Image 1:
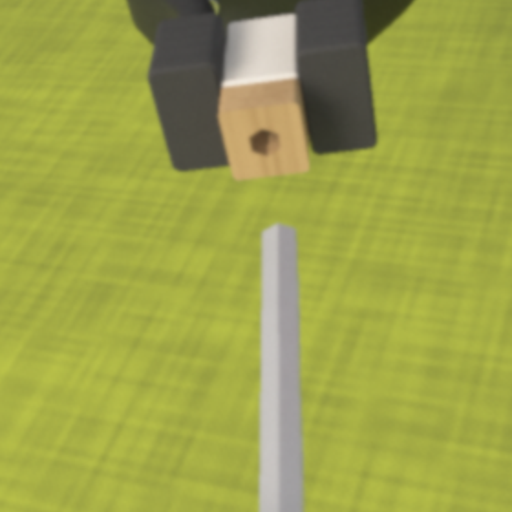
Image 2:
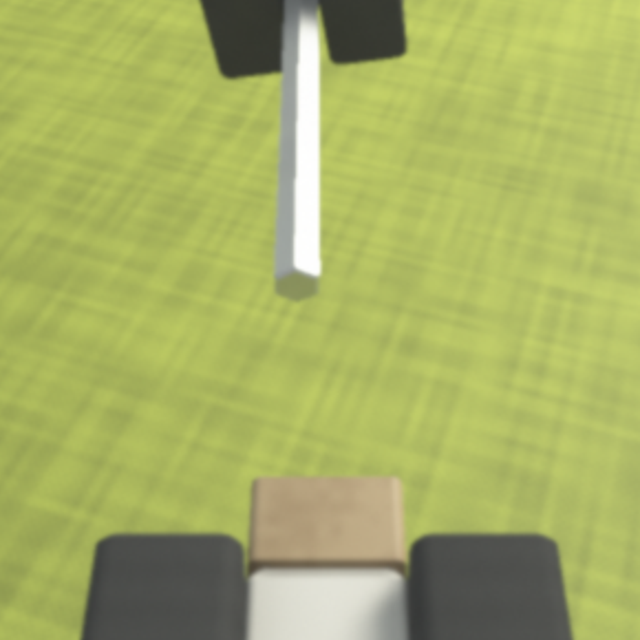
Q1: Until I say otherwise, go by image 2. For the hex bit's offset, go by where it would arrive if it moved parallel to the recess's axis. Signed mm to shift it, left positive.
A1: -2.7 mm
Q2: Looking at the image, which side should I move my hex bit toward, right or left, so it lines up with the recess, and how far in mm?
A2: Right, 2.7 mm
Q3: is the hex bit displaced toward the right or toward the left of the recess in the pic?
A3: toward the left
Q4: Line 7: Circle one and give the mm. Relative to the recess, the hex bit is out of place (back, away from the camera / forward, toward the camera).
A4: Forward, toward the camera, 1.6 mm
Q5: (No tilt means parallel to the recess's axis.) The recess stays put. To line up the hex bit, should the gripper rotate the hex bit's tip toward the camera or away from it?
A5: Rotate the tip 3.4° away from the camera.
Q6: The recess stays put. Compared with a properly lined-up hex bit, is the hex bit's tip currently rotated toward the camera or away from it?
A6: The tip is rotated 3.4° toward the camera.
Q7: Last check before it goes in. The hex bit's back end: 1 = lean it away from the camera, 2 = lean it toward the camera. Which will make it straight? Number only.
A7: 2
